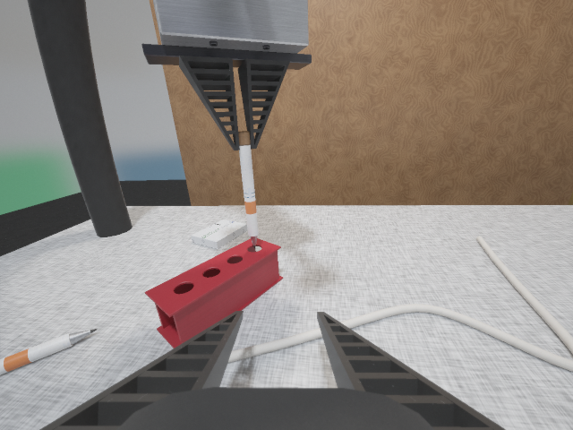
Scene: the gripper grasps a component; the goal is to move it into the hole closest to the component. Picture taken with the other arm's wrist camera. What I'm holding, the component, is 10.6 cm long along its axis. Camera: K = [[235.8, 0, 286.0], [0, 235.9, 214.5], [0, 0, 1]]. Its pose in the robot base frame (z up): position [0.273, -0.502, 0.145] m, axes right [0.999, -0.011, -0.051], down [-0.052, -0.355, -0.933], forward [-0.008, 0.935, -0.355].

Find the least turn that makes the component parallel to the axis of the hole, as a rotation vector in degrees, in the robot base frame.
[-2, -1, 0]

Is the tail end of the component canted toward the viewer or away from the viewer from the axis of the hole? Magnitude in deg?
Toward, 1.9°

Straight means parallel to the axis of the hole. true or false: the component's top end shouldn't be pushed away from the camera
false

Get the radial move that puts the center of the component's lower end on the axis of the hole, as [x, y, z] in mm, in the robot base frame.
[-0.5, 1.0, 0.0]

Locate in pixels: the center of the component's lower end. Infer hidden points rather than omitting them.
[254, 248]

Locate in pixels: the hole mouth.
[254, 248]

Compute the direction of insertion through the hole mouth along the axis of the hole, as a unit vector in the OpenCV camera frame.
[0.05, 0.93, 0.35]

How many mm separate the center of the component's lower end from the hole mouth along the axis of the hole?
0.2 mm

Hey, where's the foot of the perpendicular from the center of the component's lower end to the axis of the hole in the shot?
[254, 248]

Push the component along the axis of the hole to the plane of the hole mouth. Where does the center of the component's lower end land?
[254, 248]

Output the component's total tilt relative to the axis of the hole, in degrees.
2.0°
